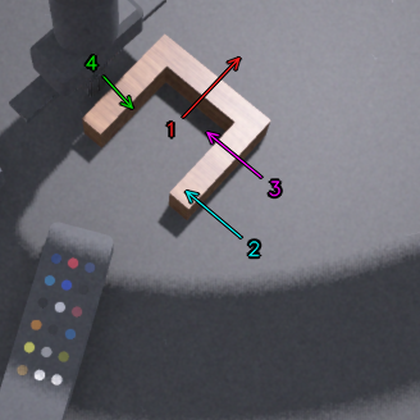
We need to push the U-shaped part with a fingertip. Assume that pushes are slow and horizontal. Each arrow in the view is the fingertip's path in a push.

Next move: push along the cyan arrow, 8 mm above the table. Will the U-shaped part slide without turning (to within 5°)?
No.
